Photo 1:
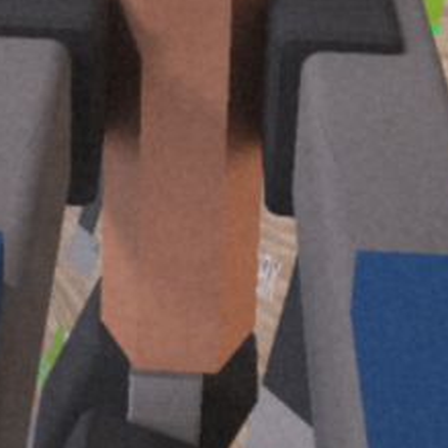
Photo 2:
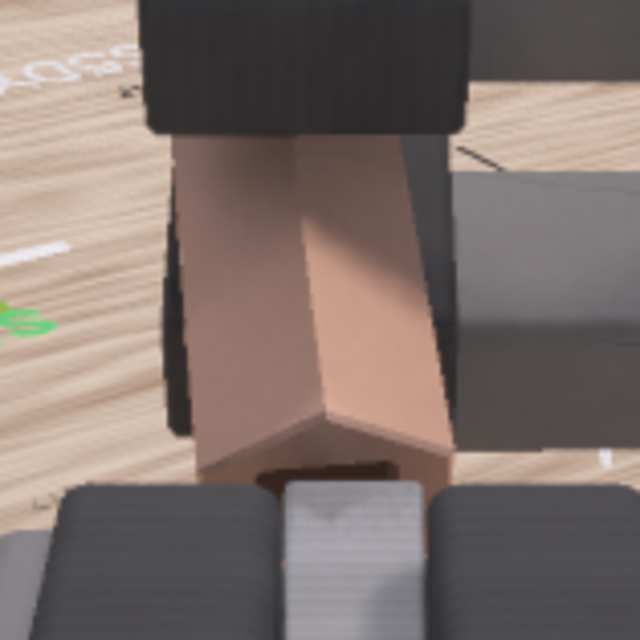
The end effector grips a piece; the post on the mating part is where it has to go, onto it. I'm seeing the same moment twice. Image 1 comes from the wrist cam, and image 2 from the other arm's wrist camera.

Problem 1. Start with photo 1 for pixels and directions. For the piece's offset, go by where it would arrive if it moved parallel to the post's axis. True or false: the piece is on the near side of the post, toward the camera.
False

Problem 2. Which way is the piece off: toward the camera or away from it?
Away from the camera, 1.3 mm.

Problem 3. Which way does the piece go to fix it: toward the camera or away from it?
Toward the camera, 1.3 mm.

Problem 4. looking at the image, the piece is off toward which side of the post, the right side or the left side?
the right side

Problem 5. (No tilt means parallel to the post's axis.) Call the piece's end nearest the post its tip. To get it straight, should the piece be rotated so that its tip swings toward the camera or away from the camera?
Away from the camera
